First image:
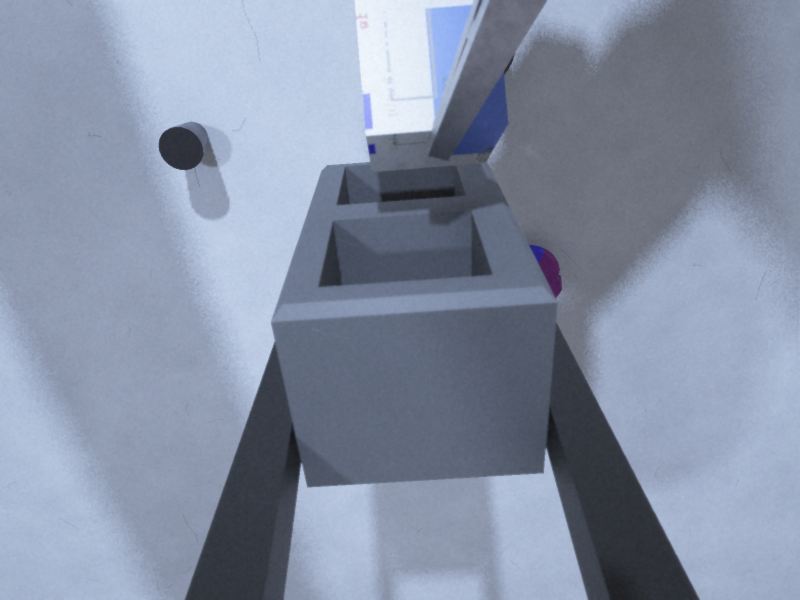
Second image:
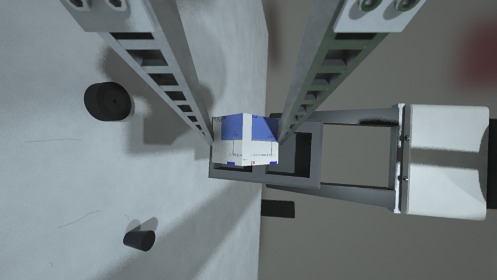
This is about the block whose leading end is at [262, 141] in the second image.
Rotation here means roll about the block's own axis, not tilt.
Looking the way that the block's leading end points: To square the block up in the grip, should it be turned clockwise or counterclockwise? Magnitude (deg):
counterclockwise, 3°
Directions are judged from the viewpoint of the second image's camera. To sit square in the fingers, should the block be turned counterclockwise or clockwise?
counterclockwise
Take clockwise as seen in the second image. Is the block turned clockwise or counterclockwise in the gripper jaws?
clockwise
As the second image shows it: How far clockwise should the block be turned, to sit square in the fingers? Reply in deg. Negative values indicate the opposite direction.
-3
